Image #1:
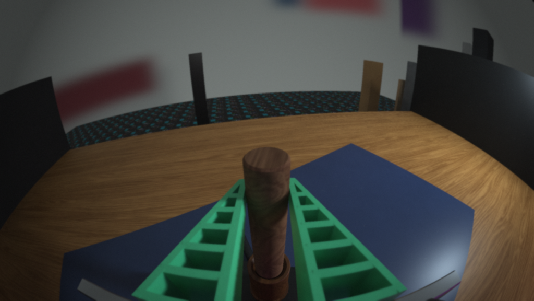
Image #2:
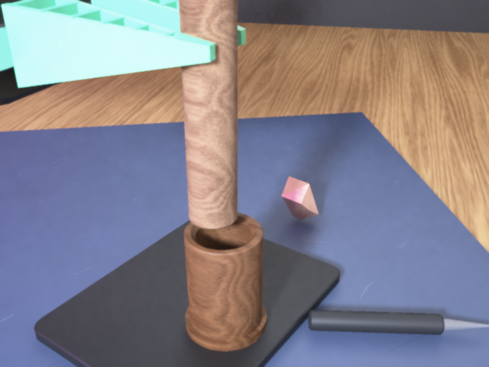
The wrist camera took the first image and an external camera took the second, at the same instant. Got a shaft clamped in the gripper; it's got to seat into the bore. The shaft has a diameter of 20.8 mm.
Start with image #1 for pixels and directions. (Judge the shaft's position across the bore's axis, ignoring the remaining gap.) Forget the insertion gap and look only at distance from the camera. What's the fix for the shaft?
Move it away from the camera.
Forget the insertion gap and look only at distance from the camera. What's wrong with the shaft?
Too close to the camera.
